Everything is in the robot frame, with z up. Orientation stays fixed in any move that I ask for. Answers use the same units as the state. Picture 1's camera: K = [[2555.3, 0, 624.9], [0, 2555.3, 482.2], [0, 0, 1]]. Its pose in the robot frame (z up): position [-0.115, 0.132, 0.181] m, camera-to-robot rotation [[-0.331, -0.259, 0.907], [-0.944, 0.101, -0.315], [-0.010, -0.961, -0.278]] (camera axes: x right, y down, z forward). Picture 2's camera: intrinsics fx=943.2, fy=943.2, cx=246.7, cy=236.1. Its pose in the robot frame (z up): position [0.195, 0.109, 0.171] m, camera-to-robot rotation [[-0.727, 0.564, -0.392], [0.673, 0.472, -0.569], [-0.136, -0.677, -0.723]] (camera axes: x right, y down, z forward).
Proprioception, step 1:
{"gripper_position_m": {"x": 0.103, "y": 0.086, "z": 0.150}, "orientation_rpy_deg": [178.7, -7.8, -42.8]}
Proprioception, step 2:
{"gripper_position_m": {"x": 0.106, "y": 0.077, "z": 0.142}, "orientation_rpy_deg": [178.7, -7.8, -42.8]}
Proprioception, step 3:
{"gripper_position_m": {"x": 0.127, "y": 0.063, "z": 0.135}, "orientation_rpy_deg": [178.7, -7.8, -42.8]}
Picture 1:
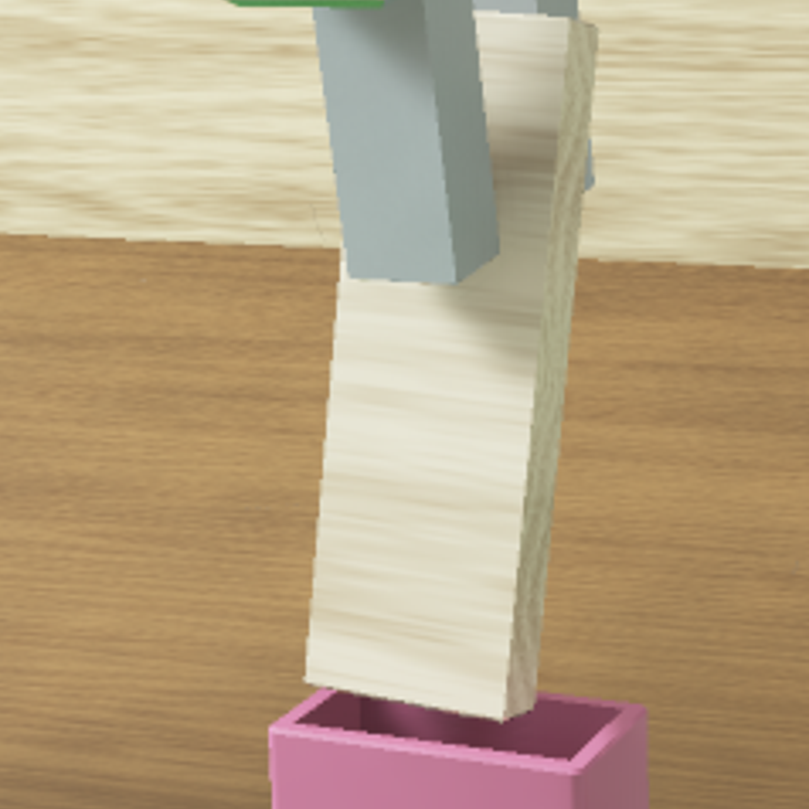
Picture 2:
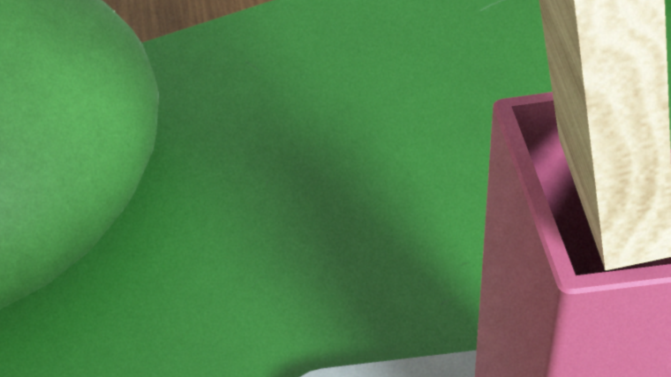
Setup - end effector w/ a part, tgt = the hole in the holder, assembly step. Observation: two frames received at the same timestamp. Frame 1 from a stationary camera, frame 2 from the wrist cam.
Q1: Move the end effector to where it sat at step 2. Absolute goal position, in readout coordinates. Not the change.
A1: {"x": 0.106, "y": 0.077, "z": 0.142}
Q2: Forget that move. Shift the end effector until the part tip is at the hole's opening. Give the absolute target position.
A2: {"x": 0.124, "y": 0.060, "z": 0.134}
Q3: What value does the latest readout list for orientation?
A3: [178.7, -7.8, -42.8]
